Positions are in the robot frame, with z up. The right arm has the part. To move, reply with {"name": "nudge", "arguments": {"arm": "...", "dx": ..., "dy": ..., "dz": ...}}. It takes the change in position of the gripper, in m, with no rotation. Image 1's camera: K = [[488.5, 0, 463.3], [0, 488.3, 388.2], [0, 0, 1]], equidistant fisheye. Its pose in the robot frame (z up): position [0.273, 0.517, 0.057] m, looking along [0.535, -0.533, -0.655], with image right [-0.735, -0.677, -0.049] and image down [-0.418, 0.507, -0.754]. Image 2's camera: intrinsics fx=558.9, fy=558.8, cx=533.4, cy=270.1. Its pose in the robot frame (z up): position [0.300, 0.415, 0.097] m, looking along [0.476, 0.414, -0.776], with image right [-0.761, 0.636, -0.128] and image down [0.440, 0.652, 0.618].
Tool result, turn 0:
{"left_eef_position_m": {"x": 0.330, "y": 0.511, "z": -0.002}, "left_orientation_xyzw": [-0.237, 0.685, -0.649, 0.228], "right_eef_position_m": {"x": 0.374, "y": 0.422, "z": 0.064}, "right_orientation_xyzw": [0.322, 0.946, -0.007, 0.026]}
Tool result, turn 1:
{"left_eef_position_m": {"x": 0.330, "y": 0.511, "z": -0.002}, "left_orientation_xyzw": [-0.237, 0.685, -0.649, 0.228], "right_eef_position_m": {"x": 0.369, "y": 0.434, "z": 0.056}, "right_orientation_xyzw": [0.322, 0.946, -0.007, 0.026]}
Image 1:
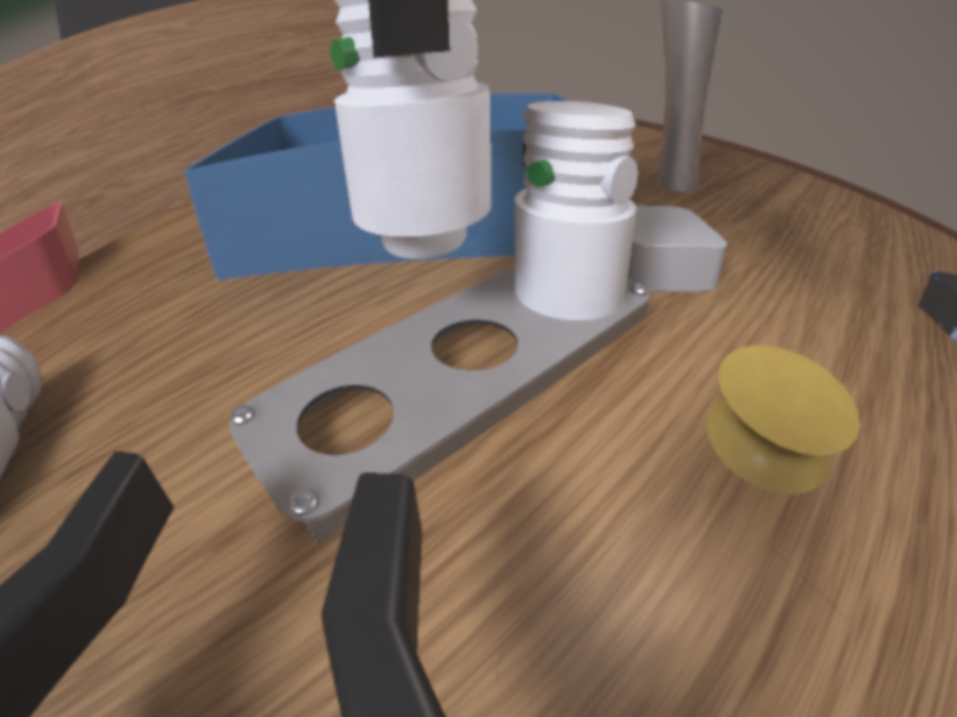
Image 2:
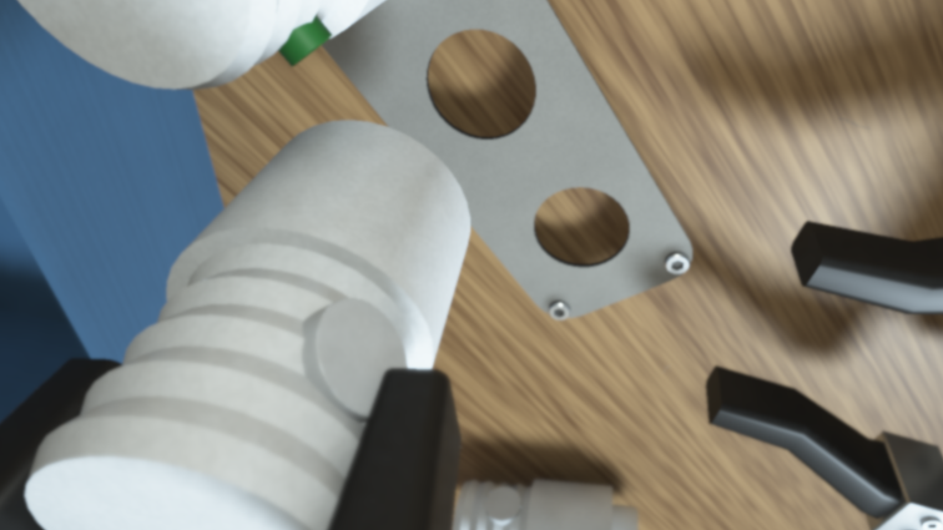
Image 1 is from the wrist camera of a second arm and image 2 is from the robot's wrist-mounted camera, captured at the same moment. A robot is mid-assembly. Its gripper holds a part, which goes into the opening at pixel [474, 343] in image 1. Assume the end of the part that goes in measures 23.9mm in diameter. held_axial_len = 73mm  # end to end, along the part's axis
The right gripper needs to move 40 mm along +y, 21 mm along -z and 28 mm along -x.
{"name": "nudge", "arguments": {"arm": "right", "dx": -0.028, "dy": 0.040, "dz": -0.021}}
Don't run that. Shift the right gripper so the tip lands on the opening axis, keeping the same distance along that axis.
{"name": "nudge", "arguments": {"arm": "right", "dx": -0.018, "dy": 0.001, "dz": 0.000}}
